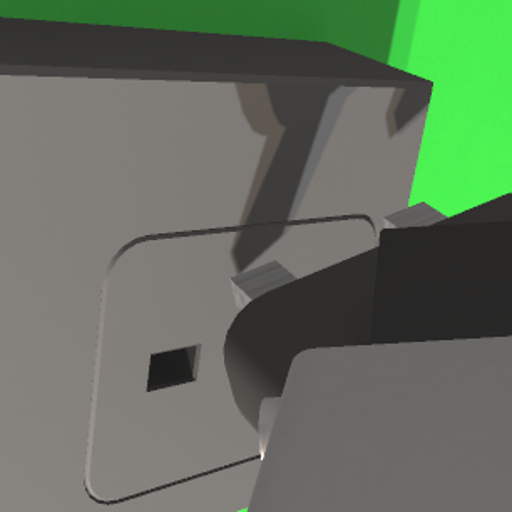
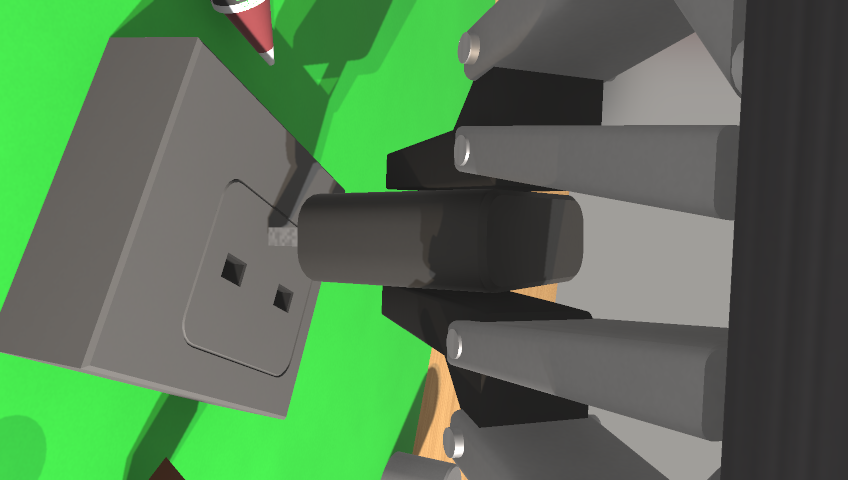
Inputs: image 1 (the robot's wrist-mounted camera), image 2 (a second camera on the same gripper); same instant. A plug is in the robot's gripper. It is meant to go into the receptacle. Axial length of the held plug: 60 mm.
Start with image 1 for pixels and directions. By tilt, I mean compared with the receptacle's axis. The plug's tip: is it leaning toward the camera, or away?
away
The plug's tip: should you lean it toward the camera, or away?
toward
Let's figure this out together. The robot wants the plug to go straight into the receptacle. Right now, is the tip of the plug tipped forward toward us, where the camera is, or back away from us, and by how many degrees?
Back away from us, 12.6 degrees.
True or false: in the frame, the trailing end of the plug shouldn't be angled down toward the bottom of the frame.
True
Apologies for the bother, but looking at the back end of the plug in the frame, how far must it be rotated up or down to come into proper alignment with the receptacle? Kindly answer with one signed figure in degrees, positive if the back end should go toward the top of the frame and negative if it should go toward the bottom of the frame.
+7.6°
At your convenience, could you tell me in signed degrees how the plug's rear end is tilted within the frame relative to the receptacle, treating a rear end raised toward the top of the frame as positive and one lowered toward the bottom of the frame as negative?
-7.6°
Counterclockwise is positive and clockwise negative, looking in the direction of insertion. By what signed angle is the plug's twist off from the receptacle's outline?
+22.1°
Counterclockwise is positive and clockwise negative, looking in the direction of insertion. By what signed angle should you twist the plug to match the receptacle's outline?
-22.1°
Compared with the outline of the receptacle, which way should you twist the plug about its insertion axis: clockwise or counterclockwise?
Twist it clockwise.
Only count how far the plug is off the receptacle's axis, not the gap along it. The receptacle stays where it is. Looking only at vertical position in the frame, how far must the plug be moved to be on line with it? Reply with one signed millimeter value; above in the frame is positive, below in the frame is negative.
-17.2 mm
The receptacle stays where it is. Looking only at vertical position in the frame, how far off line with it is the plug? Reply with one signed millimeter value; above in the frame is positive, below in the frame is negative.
+17.2 mm
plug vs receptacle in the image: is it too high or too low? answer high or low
high
